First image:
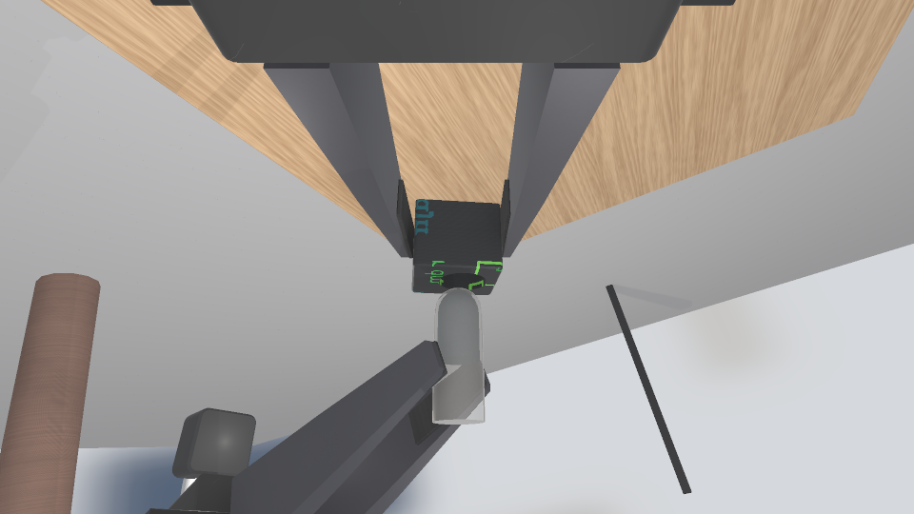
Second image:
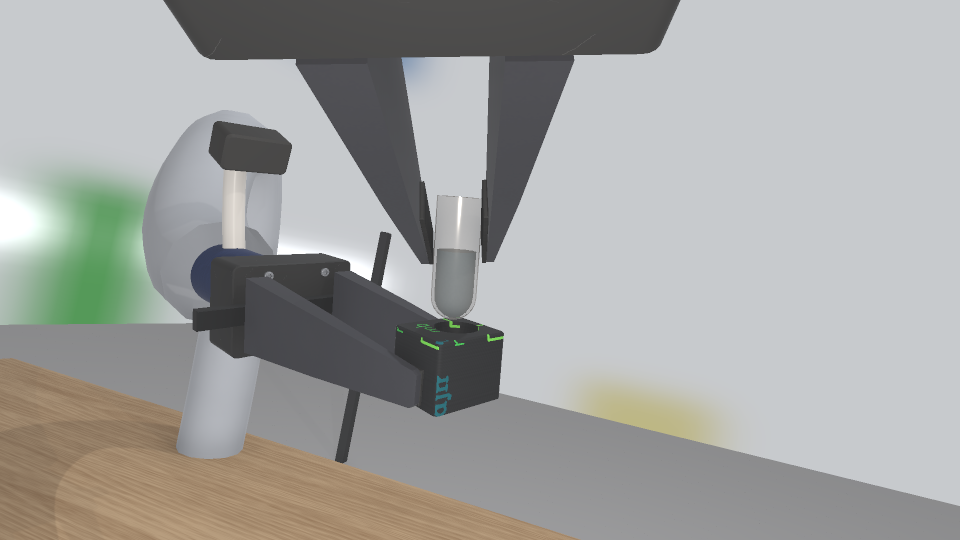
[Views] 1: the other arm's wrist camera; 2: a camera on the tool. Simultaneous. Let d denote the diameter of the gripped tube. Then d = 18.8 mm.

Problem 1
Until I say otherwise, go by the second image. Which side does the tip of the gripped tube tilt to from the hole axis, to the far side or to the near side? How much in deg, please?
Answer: 0 degrees
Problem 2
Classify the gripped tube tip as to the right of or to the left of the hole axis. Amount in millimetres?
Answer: 2.0 mm left
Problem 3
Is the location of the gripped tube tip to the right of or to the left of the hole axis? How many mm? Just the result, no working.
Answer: 2.0 mm left
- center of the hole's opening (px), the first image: (462, 282)
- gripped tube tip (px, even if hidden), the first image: (458, 289)
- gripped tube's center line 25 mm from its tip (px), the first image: (458, 351)
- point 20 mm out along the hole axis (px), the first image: (462, 330)
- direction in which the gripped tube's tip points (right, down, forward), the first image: [-0.01, -0.91, 0.42]
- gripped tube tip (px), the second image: (452, 318)
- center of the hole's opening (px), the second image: (456, 327)
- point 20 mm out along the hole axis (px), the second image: (459, 279)
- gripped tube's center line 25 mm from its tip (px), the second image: (456, 258)
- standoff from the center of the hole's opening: 3.6 mm
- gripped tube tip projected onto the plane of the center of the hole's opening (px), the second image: (451, 327)
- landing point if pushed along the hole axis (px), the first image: (458, 281)
